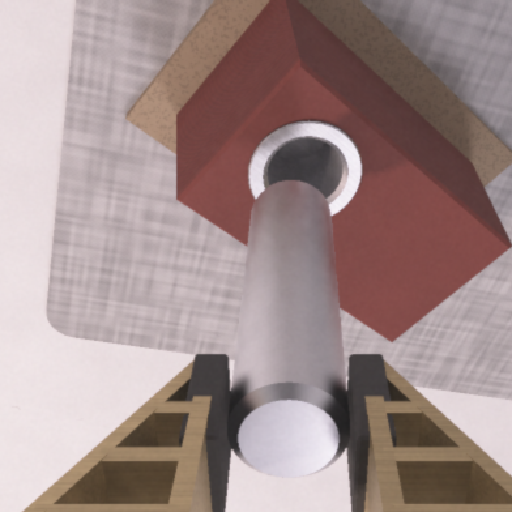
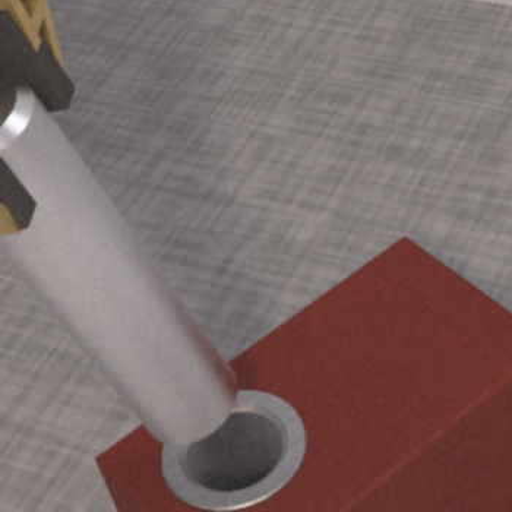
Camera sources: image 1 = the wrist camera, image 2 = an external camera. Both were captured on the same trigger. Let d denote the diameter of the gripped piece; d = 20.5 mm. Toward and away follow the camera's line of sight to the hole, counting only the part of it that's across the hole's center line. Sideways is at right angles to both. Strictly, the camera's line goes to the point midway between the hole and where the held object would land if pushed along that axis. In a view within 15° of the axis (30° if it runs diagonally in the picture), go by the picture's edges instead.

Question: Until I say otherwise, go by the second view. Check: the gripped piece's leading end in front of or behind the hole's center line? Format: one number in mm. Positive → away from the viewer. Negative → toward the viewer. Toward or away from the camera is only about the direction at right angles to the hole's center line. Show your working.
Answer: The second view: leading end at (195, 406), hole at (233, 446)
The first view: leading end at (291, 215), hole at (305, 175)
Let g be the gap along the axis, d the offset away from the second view's camera, and s the offset to the right in the second view
s ≈ -4.8 mm
In the second view it looks 10.4 mm out along the axis: 0.63 g + 0.77 d + 0.01 s = 10.4
In the first view it looks -5.7 mm across the axis (right is positive): 0.97 d + 0.26 s = -5.7
Solving: g = 22.2 mm, d = -4.6 mm
So: -4.6
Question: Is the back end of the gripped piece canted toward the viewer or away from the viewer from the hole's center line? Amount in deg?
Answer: 1 degree toward
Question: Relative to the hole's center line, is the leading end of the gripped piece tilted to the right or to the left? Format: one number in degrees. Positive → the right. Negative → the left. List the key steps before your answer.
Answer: Leading end at (195, 406)
50 mm back along its center line: (82, 259)
If it were straight, that would be at (136, 235)
The difference has a component of 58.6 px to the left
At about 5.65 px/mm, that's 58.6 / 5.65 = 10.4 mm
Its back end leans asin(10.4 / 50) = 12° that way, so its leading end points to the right
So: 12
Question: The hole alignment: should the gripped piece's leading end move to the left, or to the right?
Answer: right
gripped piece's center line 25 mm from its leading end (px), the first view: (290, 260)
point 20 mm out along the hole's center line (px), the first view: (314, 216)
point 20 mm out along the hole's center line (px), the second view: (214, 388)
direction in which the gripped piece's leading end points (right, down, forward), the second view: [0.28, 0.65, 0.71]
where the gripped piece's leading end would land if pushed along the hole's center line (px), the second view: (217, 470)
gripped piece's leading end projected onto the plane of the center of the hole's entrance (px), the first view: (283, 169)
